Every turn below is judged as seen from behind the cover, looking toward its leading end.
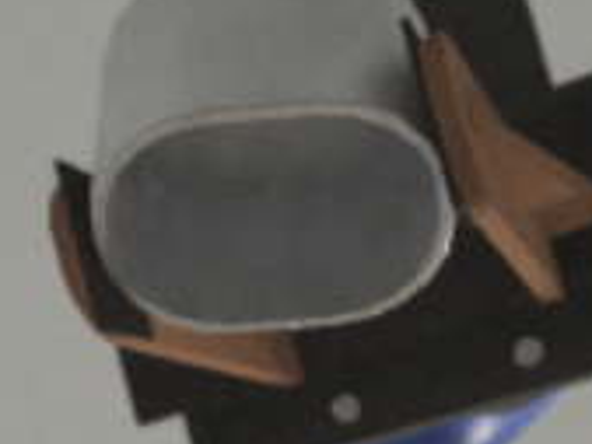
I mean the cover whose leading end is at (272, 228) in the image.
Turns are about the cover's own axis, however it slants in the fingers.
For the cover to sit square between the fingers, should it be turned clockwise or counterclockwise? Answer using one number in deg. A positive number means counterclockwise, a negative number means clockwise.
-19
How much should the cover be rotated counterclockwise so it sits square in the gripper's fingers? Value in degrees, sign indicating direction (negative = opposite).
-19
